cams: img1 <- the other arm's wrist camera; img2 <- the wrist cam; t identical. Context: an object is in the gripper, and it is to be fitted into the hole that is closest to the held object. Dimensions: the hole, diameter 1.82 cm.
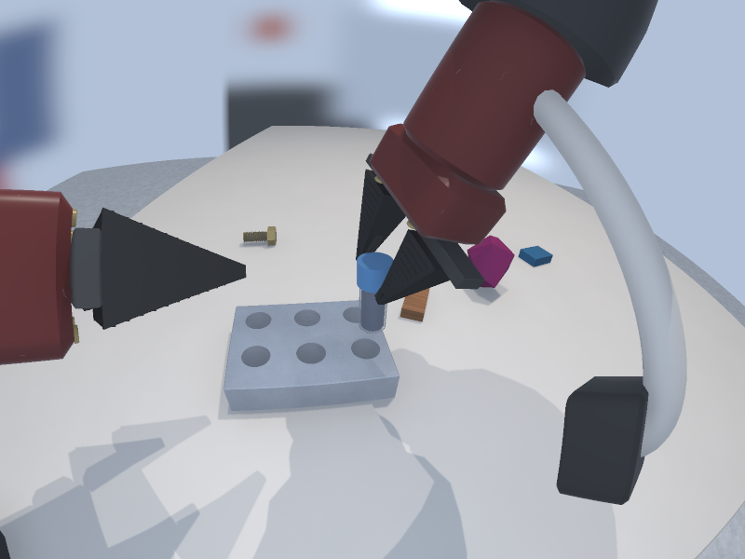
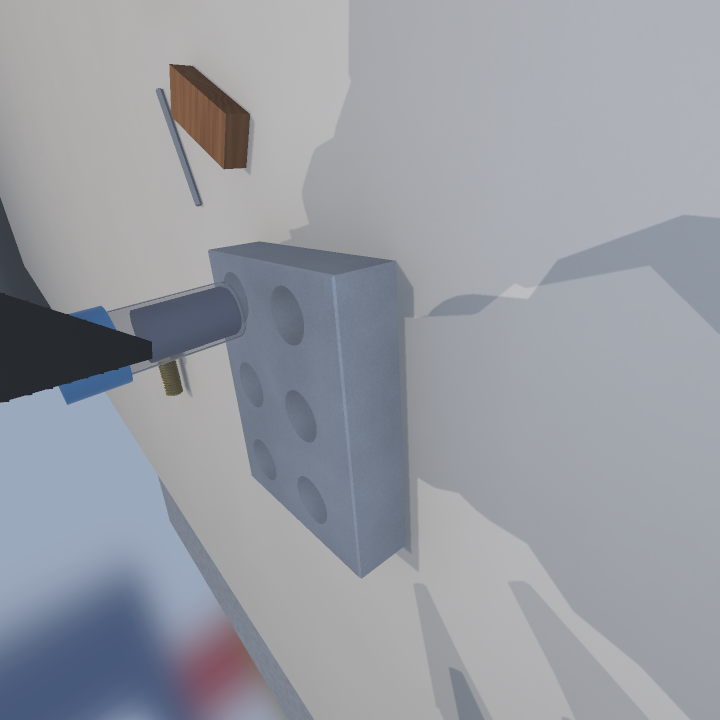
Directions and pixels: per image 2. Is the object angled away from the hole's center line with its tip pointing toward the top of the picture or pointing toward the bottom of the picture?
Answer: up
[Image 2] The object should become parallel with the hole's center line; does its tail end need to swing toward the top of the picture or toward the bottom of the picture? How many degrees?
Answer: up, 3°
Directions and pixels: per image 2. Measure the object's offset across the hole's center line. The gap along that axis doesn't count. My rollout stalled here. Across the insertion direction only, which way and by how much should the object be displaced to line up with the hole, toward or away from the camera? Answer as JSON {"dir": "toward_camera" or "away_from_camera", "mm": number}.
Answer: {"dir": "toward_camera", "mm": 5}
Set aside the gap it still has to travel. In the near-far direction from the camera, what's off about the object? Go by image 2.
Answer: It's too far from the camera.
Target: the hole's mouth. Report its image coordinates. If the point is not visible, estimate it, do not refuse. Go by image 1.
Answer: [365, 348]
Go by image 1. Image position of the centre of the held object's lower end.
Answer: [372, 325]
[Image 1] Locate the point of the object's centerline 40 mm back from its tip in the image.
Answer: [374, 269]
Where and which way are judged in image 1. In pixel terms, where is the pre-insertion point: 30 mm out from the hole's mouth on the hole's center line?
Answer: [369, 310]
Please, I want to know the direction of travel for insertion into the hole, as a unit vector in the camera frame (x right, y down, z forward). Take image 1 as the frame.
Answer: [-0.09, 0.84, 0.53]
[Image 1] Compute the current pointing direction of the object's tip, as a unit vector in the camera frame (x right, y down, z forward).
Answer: [-0.04, 0.84, 0.54]
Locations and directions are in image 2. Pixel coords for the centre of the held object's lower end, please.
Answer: [233, 308]
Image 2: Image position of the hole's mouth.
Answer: [286, 316]
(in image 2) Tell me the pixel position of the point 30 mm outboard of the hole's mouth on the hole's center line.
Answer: [186, 344]
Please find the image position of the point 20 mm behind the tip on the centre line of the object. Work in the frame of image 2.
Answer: [162, 330]
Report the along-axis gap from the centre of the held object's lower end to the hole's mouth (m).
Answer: 0.013 m
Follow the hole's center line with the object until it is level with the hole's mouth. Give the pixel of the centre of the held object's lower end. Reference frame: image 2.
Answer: [274, 298]
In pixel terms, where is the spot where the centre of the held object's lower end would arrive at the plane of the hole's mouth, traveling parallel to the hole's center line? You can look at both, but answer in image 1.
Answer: [370, 341]
